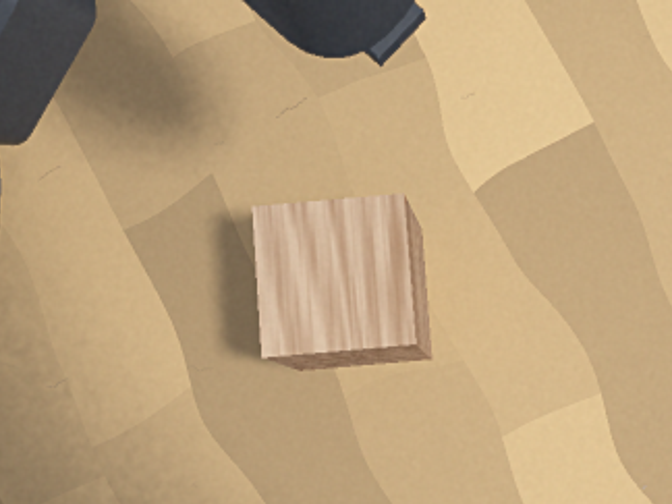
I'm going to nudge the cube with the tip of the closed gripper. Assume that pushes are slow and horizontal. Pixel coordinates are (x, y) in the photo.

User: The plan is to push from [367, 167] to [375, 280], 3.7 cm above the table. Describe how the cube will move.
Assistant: It slides, and turns clockwise by about 45° (seen from above).
